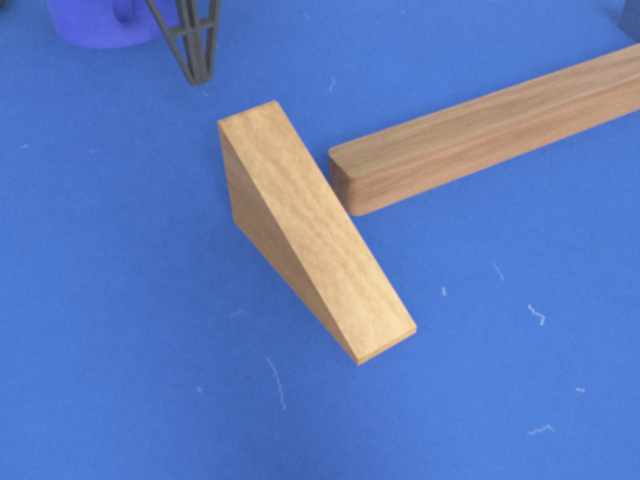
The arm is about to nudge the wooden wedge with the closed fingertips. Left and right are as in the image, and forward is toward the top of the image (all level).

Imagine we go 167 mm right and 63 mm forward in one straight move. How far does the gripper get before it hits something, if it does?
All the way
